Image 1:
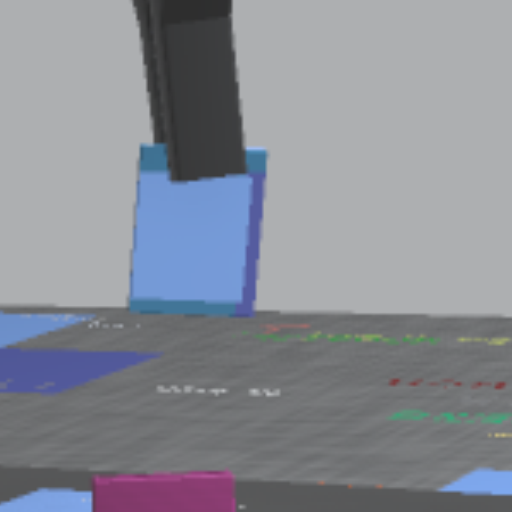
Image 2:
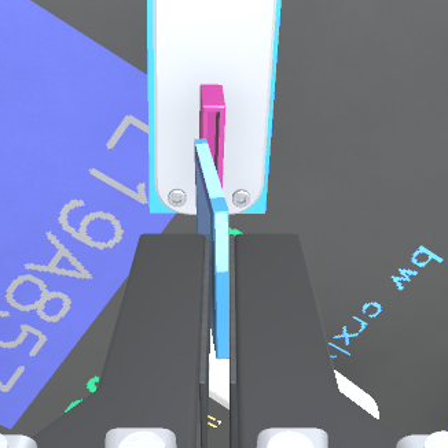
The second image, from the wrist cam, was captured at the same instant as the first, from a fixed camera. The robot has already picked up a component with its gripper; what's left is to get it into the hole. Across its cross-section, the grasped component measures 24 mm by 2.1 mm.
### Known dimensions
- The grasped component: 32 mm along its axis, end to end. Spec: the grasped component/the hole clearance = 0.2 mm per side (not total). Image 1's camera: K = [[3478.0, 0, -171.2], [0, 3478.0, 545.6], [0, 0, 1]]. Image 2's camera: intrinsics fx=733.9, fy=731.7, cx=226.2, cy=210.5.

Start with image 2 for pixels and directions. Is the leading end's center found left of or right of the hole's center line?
Left
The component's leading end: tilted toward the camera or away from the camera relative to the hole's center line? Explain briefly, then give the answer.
If it were straight, the component would be seen about 28° from end-on
It's seen about 23° from end-on
Its back end leans 28 - 23 = 5° toward the camera, so its leading end points away from the camera
Answer: Away
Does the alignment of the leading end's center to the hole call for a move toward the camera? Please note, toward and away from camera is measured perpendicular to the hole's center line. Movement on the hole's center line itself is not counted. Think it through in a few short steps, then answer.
Image 2: leading end at (201, 201), hole at (212, 163)
Image 1: leading end at (190, 314), hole at (162, 475)
Let g be the gap along the axis, d the offset away from image 2's camera, and s the offset to the right in image 2
s ≈ -2.7 mm
In image 2 it looks 6.7 mm out along the axis: 0.43 g + 0.9 d + 0.02 s = 6.7
In image 1 it looks 30.5 mm out along the axis: 0.98 g - 0.04 d - 0.17 s = 30.5
Solving: g = 30.4 mm, d = -7.0 mm
Answer: No
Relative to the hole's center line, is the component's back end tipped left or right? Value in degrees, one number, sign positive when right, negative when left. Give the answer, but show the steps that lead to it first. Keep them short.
Leading end at (201, 201)
30 mm back along its center line: (220, 282)
If it were straight, that would be at (207, 299)
The difference has a component of 14.4 px right
At about 6.94 px/mm, that's 14.4 / 6.94 = 2.1 mm
Its back end leans asin(2.1 / 30) = 4° that way, so its leading end points left
Answer: 4
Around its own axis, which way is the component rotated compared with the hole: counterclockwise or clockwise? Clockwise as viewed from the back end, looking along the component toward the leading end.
Counterclockwise
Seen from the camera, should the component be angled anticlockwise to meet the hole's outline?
No
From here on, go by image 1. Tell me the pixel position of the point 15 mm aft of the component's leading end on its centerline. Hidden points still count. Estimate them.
(196, 236)
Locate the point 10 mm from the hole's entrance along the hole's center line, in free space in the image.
(161, 423)
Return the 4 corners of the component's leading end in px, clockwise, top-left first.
(127, 310), (251, 315), (253, 317), (129, 312)
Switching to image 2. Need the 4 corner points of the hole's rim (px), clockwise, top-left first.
(207, 111), (219, 111), (216, 211), (204, 211)
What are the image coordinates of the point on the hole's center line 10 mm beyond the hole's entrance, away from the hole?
(214, 183)
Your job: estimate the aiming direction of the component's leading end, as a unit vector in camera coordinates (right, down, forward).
[-0.12, -0.40, 0.91]
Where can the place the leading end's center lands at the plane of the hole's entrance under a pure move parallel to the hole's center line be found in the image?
(197, 135)
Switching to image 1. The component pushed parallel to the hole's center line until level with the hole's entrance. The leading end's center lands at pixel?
(194, 470)
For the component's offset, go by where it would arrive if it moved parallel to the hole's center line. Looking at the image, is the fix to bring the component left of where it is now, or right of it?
The fix is to bring it left.
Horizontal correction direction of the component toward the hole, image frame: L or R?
L
